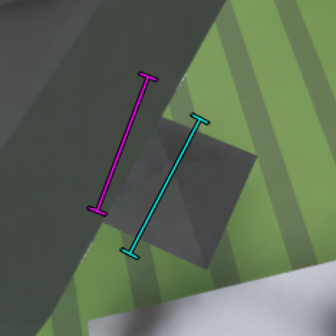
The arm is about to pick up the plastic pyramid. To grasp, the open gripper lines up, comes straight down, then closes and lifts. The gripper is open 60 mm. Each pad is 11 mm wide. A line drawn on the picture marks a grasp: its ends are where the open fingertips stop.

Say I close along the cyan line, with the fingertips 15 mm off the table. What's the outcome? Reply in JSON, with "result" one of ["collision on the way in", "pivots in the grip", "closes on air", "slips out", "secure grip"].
{"result": "slips out"}
